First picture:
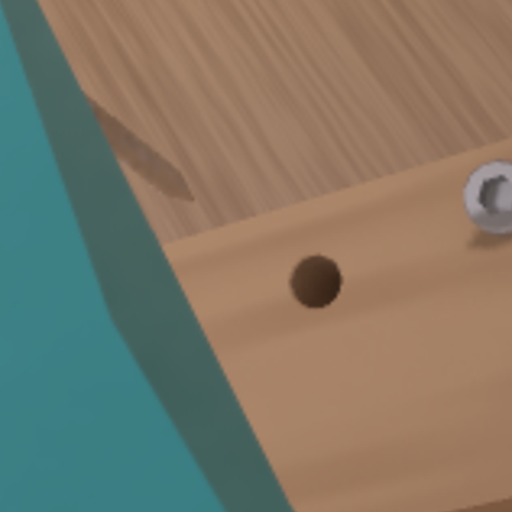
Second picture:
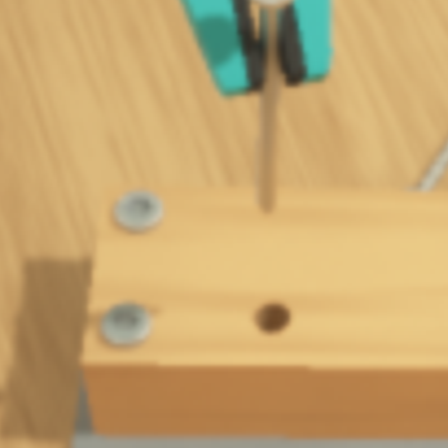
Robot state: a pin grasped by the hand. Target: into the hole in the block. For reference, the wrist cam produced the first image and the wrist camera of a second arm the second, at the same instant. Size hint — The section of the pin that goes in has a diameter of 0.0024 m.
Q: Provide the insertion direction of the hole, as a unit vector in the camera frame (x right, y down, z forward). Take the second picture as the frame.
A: [-0.07, 0.63, 0.77]

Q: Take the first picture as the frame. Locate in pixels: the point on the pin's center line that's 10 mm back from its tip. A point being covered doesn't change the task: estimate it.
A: [131, 150]

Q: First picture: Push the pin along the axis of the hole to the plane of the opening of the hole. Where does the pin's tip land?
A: [313, 270]

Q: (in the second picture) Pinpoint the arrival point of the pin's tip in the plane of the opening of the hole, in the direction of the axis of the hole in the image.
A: [271, 323]

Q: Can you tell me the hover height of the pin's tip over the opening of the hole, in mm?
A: 25 mm

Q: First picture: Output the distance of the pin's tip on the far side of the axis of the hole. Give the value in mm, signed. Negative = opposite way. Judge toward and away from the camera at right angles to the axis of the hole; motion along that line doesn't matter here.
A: 1

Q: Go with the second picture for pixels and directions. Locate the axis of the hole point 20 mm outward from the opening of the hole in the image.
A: [268, 233]

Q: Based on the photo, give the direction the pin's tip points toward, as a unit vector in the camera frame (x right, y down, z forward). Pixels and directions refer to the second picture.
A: [-0.11, 0.49, 0.87]

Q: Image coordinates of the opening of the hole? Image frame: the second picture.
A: [271, 317]

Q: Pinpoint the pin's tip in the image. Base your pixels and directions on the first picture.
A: [192, 200]

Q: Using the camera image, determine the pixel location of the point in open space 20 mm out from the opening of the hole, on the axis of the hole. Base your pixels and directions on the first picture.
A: [222, 227]

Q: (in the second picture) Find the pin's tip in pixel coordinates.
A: [267, 215]

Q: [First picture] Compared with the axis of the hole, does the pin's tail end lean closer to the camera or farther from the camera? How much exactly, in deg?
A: farther, 8°

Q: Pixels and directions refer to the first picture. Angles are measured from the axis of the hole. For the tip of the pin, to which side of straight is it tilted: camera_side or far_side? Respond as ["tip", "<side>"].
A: ["tip", "camera_side"]

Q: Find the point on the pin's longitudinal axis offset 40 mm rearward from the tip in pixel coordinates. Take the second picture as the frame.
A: [269, 52]

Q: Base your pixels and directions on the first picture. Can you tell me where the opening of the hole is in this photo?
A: [315, 281]
